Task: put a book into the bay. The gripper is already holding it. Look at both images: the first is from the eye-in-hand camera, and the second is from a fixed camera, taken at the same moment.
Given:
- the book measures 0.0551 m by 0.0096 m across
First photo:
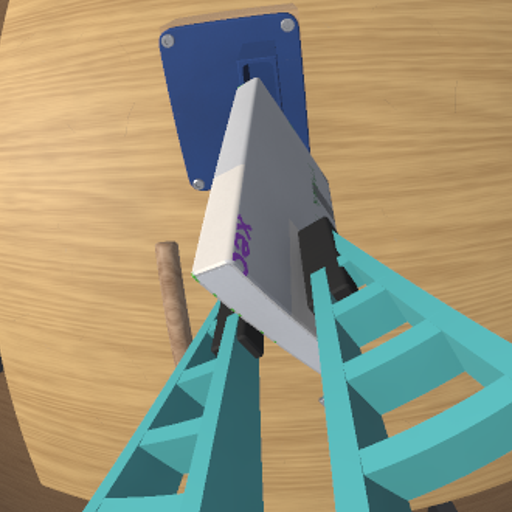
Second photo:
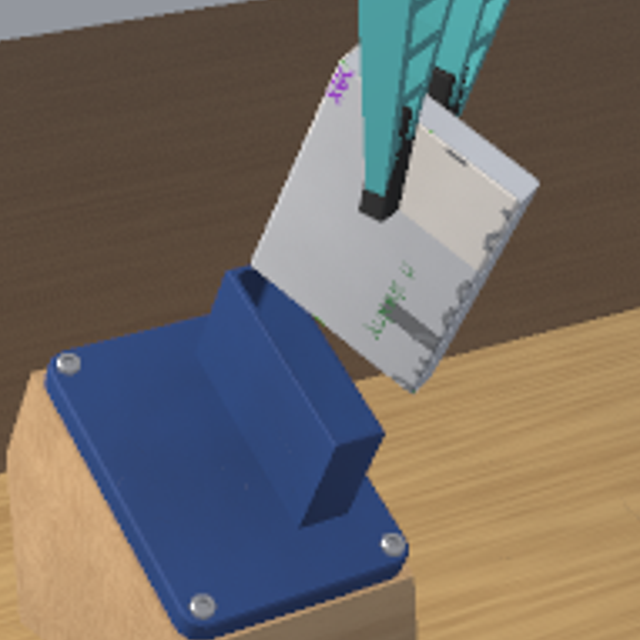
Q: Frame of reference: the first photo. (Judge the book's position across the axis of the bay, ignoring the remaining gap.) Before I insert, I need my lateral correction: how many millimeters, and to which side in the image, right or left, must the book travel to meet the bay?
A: 8 mm, left

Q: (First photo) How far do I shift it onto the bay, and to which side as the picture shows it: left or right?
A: 8 mm to the left

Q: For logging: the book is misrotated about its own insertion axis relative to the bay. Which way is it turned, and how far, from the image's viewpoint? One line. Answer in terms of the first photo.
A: counterclockwise 25.1 degrees

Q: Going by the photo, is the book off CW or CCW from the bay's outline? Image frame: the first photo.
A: It's off 25.1° CCW.

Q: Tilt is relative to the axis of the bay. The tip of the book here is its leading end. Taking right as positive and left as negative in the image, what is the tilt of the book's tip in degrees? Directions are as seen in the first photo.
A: 2.1°

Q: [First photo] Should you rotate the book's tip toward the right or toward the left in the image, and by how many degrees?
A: Toward the left, 2.1°

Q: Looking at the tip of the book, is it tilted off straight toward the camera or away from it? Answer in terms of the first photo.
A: Toward

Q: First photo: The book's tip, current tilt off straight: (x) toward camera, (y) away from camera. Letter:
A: x
